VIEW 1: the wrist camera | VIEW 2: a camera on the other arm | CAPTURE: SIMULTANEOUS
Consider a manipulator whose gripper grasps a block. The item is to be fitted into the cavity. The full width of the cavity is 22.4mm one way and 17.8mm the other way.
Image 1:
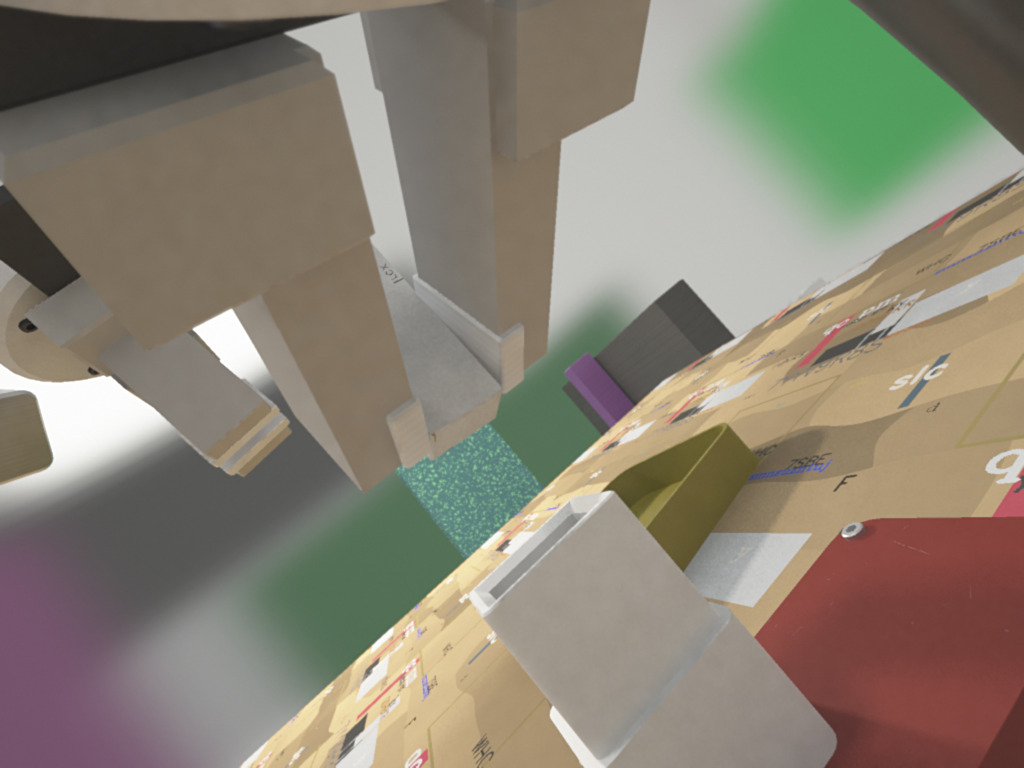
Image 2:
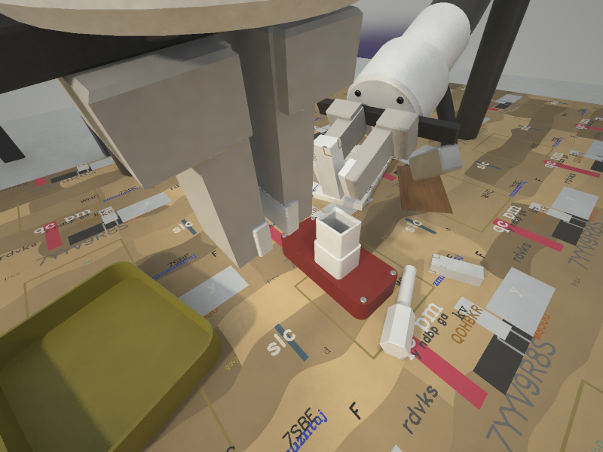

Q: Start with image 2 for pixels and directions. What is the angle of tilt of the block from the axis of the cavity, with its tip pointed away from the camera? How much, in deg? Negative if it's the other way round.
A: 9

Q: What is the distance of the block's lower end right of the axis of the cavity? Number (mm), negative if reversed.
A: -2.7

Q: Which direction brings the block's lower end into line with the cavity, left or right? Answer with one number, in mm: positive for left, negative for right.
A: -2.7

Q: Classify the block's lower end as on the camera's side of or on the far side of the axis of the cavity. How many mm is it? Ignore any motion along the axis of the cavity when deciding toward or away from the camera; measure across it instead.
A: far side, 3.4 mm

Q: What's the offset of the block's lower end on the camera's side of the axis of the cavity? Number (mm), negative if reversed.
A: -3.4

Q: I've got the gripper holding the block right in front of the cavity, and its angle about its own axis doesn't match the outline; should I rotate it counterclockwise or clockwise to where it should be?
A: Rotate it 8° clockwise.

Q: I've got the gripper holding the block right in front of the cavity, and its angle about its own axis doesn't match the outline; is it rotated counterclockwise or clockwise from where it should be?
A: It's rotated 8° counterclockwise from where it should be.

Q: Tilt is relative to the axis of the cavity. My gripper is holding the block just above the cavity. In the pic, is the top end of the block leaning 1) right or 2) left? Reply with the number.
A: 2

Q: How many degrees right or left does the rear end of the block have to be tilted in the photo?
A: 11° right.

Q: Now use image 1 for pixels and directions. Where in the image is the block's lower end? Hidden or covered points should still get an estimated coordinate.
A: (467, 426)

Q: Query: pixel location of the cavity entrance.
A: (535, 546)

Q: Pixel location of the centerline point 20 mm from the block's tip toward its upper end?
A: (405, 353)

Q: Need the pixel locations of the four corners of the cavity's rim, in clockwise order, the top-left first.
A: (482, 584), (565, 506), (594, 503), (495, 597)

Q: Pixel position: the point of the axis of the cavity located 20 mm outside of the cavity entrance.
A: (465, 460)

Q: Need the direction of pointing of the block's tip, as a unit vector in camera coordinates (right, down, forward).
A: [0.64, 0.70, -0.31]

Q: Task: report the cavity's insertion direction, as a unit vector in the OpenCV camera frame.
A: [0.64, 0.76, -0.08]

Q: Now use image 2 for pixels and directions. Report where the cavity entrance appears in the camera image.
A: (338, 220)

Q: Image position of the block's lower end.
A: (336, 192)

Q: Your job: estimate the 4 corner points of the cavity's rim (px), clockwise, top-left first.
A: (320, 218), (336, 209), (356, 221), (341, 232)

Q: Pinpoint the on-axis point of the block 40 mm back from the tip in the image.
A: (326, 147)

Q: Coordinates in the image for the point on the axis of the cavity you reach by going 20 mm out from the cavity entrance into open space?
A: (339, 200)

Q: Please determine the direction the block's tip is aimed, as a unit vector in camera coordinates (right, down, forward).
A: [0.25, 0.64, 0.72]

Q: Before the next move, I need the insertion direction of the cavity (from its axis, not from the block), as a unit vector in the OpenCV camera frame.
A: [0.05, 0.75, 0.66]

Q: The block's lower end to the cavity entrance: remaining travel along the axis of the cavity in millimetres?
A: 24.6 mm

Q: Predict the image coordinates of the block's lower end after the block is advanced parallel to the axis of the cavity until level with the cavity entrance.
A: (335, 217)

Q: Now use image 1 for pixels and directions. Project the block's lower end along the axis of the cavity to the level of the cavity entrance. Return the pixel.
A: (553, 530)
